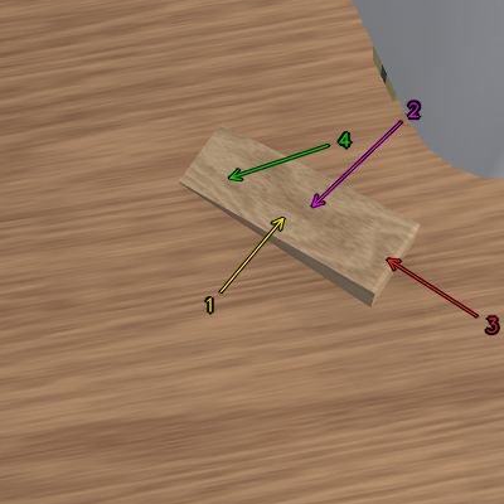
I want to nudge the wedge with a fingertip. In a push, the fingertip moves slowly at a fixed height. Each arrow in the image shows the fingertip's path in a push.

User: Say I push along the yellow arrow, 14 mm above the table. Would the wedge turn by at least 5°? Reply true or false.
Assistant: true
